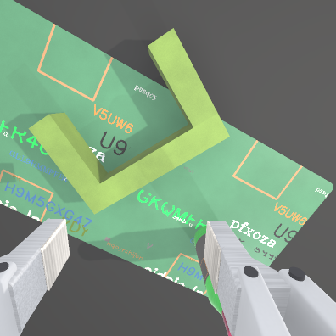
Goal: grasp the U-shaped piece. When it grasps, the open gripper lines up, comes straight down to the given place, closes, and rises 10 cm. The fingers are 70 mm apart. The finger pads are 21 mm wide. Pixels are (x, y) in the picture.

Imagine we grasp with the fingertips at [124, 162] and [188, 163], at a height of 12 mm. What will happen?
A finger hits the U-shaped piece on the way in.
